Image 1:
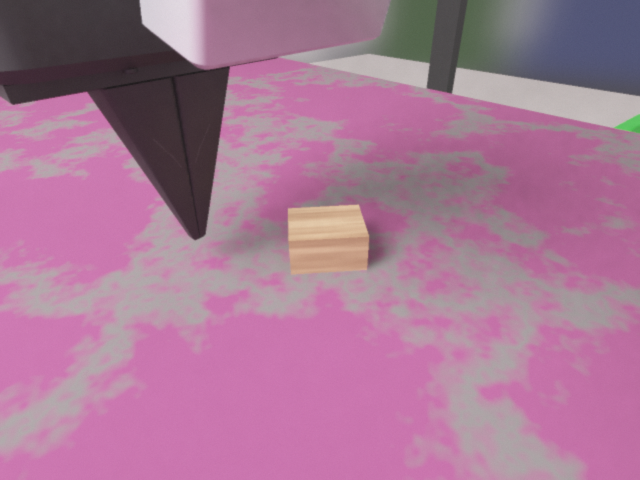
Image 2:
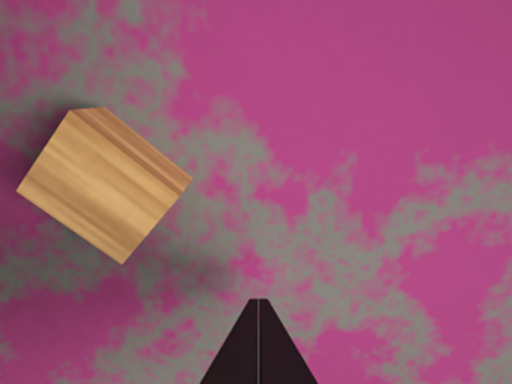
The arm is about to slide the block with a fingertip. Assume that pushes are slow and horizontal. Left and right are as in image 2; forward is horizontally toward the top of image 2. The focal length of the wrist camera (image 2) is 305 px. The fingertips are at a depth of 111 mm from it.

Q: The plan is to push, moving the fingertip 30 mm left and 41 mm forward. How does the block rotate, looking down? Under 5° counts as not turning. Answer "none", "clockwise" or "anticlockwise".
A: anticlockwise

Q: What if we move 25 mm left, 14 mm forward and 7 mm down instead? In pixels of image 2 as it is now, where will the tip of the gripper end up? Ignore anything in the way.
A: (191, 258)
